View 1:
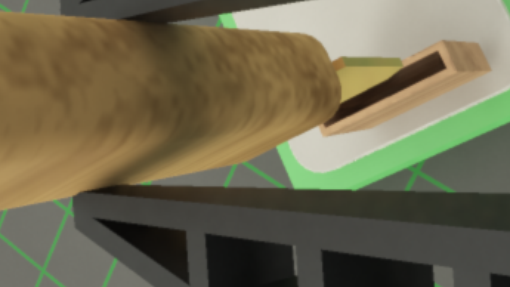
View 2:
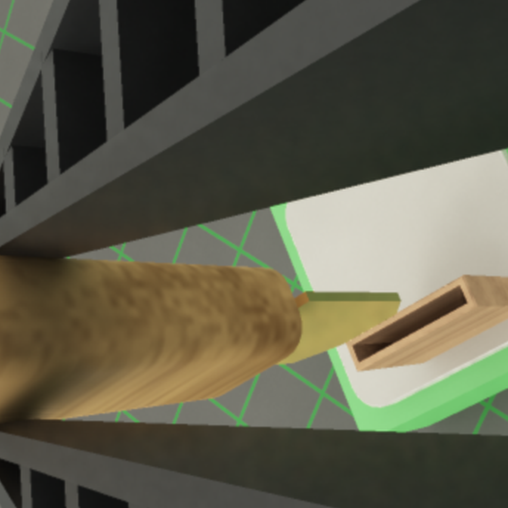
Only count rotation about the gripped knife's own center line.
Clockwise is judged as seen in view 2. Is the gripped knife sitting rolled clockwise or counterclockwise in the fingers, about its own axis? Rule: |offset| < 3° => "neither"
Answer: counterclockwise

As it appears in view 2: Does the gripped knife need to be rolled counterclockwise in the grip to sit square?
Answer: no
